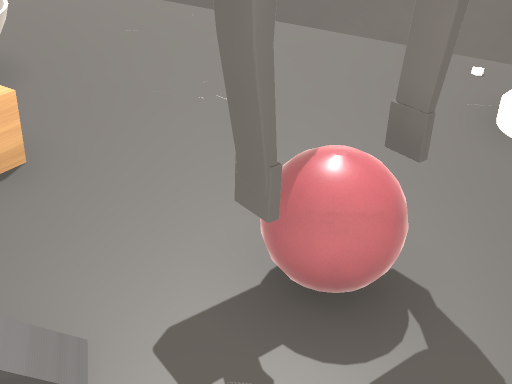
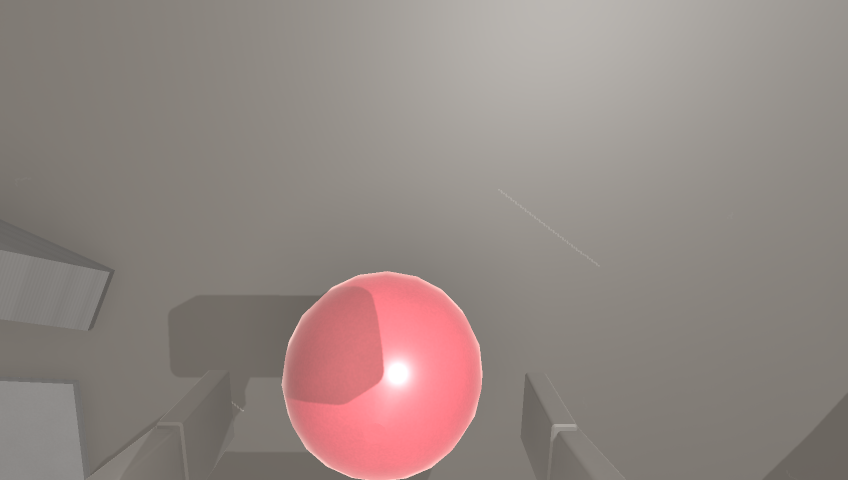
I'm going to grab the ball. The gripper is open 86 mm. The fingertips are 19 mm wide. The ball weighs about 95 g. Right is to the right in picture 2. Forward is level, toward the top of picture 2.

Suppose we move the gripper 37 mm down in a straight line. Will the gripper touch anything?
No.
